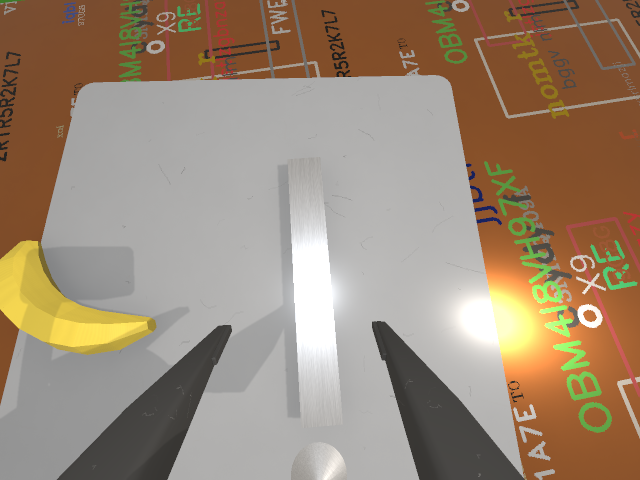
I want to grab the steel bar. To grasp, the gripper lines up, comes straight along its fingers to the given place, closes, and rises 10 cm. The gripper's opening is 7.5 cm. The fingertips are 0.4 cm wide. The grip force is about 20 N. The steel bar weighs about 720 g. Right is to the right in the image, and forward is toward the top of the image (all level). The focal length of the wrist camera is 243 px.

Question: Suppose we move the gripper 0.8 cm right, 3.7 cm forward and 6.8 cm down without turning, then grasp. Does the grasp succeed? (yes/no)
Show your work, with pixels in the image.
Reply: Open fingertips: (273, 271) and (362, 269)
Their height above the table: 0.6 cm
Way in: clear.
The fingers overlap it by 1.2 cm from their tips.
Width at the pads: 2.9 cm
Once gripped, the pads press on it head-on.
Weight: about 720 g
Center of mass: (312, 276)
The pads can hold that.
Answer: yes
